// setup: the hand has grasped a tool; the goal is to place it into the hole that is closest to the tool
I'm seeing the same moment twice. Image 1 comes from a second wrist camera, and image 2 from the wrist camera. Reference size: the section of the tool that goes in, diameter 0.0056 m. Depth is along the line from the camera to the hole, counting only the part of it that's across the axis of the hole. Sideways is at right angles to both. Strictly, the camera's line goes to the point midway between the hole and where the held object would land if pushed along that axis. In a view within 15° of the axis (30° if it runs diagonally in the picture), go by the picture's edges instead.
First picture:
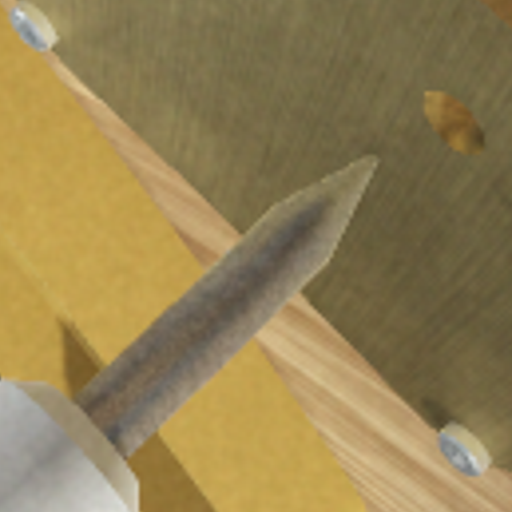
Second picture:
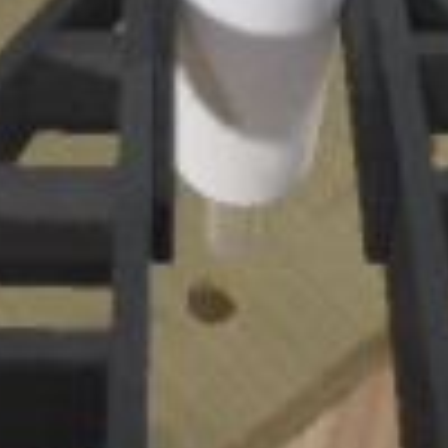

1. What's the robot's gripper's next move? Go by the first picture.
Move the tool 2.5 mm down in the image and 0.6 mm closer to the camera. Then guide it straight in.
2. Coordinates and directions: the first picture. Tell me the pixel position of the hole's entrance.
(453, 123)
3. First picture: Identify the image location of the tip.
(374, 157)
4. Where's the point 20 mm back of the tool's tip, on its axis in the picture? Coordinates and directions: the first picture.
(186, 346)
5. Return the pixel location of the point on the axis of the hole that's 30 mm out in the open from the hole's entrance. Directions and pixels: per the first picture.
(174, 407)
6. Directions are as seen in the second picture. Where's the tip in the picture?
(229, 264)
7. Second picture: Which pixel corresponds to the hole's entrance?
(212, 300)
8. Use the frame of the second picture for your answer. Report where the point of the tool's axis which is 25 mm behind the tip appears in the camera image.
(240, 168)
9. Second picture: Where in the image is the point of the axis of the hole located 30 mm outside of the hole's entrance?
(223, 191)
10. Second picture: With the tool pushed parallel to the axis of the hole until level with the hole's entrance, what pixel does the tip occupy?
(227, 285)
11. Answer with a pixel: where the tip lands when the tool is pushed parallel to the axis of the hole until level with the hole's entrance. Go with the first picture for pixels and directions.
(427, 102)
